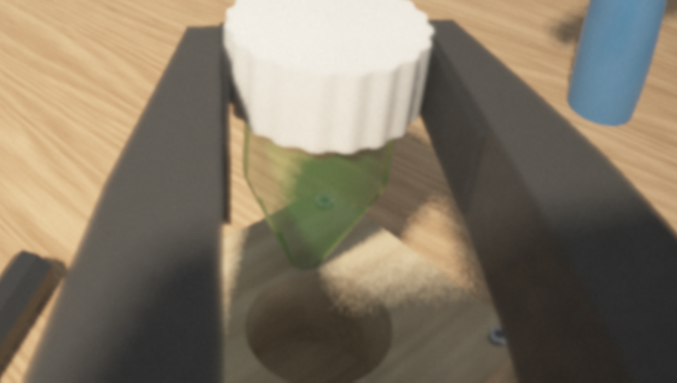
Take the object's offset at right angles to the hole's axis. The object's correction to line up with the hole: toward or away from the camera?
Toward

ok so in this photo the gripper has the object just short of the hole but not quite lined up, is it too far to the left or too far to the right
too far to the left
